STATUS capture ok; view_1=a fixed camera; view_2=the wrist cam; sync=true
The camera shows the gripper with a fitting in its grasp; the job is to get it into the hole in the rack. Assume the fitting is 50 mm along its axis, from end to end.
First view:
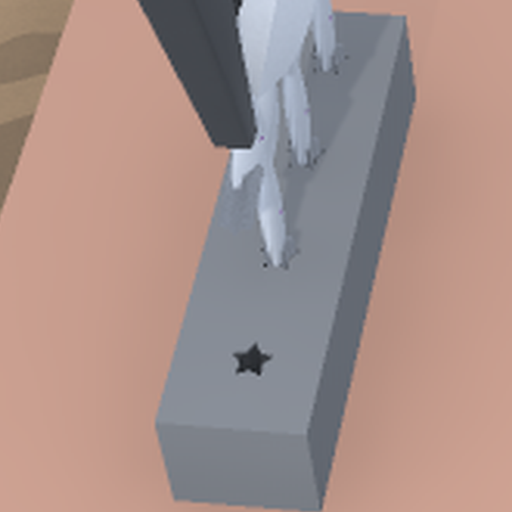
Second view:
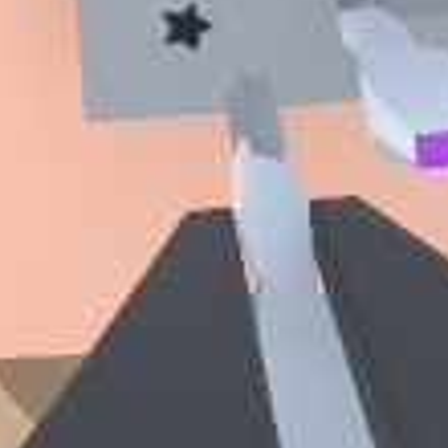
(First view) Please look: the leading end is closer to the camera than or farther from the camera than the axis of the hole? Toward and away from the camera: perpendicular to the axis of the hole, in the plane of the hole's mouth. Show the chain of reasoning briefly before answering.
The first view: leading end at (235, 223), hole at (251, 360)
The second view: leading end at (250, 87), hole at (186, 27)
Let g be the gap along the axis, d the offset away from the first view's camera, and s the offset to the right in the first view
s ≈ 1.4 mm
In the first view it looks 17.2 mm out along the axis: 0.62 g + 0.79 d = 17.2
In the second view it looks 4.6 mm across the axis (right is positive): 0.96 d + 0.27 s = 4.6
Solving: g = 22.1 mm, d = 4.4 mm
=> farther
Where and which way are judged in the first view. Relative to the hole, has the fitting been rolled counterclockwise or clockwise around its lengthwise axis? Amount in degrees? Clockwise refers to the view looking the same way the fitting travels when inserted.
clockwise, 27°
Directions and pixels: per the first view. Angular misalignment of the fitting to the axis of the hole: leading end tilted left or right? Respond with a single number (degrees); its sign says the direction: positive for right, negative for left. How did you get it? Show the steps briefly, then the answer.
Leading end at (235, 223)
30 mm back along its center line: (264, 70)
If it were straight, that would be at (202, 60)
The difference has a component of 58.5 px right
At about 8.49 px/mm, that's 58.5 / 8.49 = 6.9 mm
Its tail end leans asin(6.9 / 30) = 13° that way, so its leading end points left
=> -13
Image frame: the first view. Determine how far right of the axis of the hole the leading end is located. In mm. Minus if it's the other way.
1.4
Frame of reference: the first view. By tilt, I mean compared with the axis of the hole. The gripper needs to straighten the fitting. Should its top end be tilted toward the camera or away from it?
away
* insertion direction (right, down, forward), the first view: [0.05, 0.71, 0.70]
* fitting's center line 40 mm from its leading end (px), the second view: (309, 420)
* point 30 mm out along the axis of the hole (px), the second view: (202, 124)
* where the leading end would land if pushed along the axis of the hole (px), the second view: (231, 21)
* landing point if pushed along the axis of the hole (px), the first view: (257, 332)
